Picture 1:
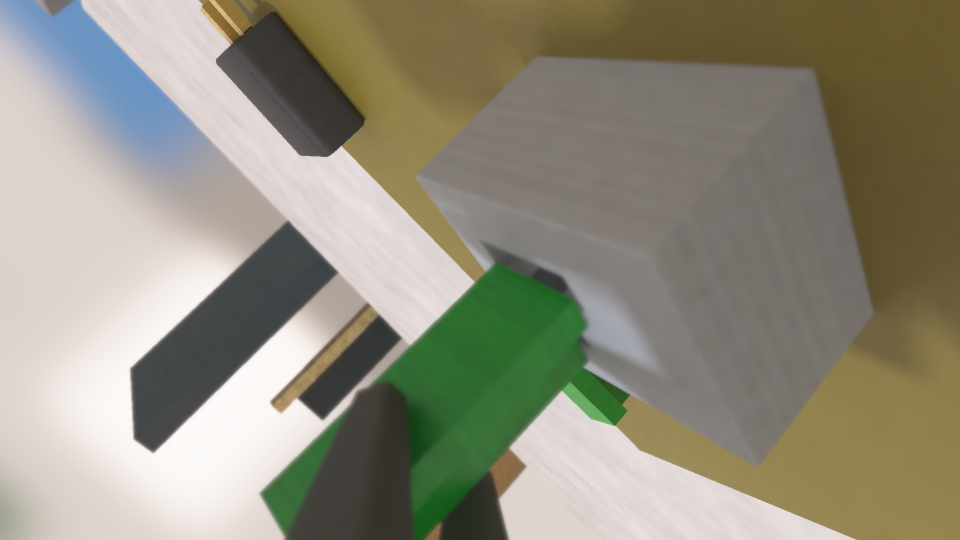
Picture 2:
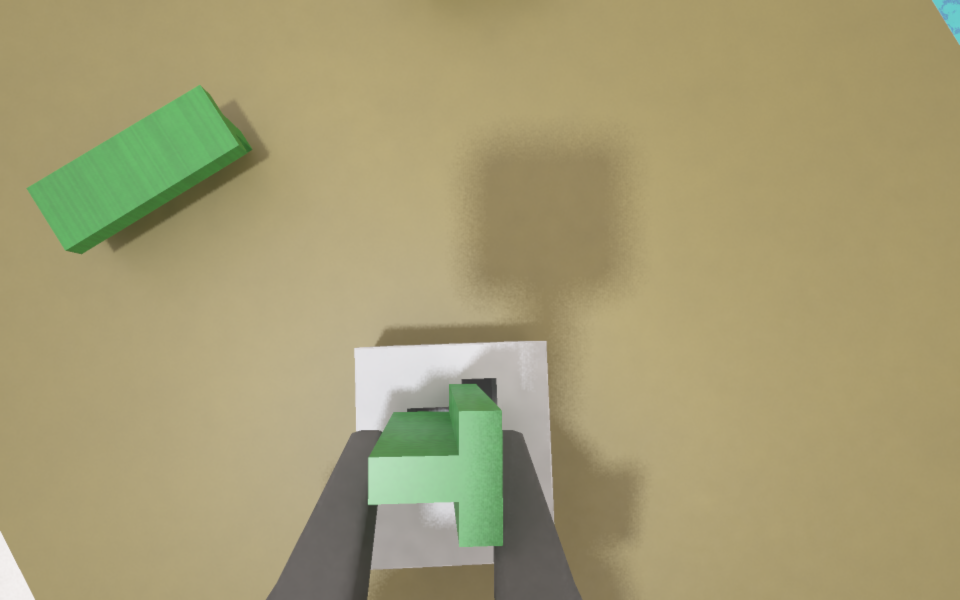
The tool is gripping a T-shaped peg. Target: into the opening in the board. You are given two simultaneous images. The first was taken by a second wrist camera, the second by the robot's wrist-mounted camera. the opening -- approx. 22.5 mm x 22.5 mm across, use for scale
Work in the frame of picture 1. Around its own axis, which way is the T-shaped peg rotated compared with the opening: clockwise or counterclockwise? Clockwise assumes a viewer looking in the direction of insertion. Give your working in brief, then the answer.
Across its tip, its midline runs from (519, 299) to (596, 340)
Matched to the opening, that would run from (520, 300) to (595, 339)
So it's rolled about 2° clockwise
Answer: clockwise

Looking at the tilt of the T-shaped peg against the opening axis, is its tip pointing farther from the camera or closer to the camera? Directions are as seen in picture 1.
farther

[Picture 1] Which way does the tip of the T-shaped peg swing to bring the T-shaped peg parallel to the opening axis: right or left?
left

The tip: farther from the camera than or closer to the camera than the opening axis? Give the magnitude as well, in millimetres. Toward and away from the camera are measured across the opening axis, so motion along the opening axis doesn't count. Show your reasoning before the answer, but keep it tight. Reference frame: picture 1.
Tip at (555, 318), opening at (547, 299)
Gap along the axis ≈ 0.6 mm
Pushed straight in, it lands at (557, 315)
Its miss has a component of 4.7 px farther from the camera
Scale that way ≈ 1.49 px/mm
Offset = 4.7 / 1.49 = 3.2 mm
Answer: farther, 3.2 mm
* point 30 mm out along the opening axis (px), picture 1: (426, 433)
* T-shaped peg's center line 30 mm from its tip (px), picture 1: (433, 445)
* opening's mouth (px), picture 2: (453, 425)
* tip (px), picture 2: (434, 425)
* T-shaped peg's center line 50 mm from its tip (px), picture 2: (436, 472)
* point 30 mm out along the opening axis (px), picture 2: (451, 447)
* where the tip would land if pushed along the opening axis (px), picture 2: (434, 425)

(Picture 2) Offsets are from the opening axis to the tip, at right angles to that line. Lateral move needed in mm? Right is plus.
4.5 mm
